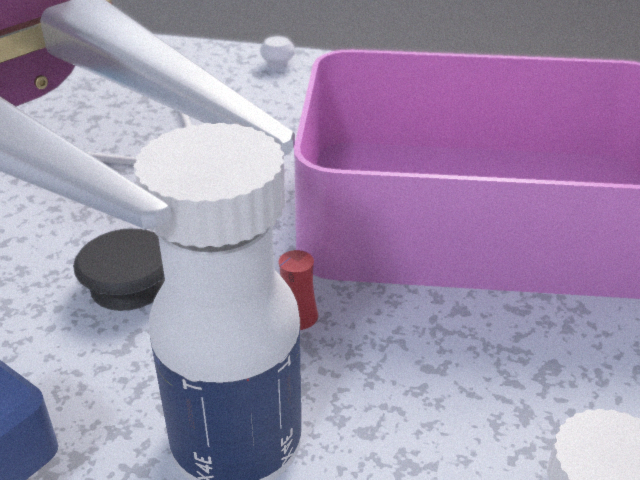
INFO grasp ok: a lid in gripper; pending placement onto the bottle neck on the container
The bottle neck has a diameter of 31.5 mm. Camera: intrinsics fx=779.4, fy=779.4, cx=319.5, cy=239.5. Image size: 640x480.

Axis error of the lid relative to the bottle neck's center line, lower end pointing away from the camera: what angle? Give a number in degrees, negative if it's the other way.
0

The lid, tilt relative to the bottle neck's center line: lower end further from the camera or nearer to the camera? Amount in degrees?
0°
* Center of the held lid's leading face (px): [214, 203]
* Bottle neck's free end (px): [214, 218]
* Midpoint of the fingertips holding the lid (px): [229, 179]

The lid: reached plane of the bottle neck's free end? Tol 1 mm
No
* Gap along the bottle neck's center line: 4.7 mm
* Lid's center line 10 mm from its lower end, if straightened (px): [210, 172]
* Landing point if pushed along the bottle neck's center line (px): [215, 217]
